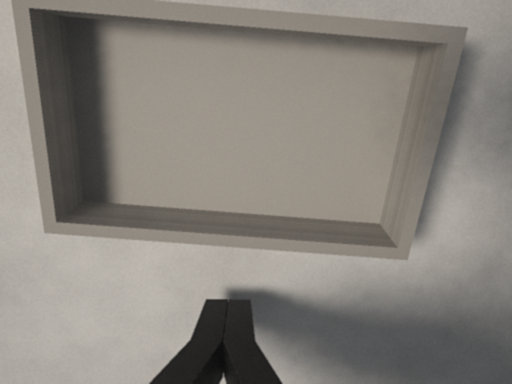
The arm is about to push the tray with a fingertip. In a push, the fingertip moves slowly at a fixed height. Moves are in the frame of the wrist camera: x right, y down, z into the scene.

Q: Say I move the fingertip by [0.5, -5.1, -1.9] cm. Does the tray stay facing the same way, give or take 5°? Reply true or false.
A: true

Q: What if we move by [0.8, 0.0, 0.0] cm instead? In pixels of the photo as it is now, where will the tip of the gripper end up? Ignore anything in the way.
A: [250, 316]
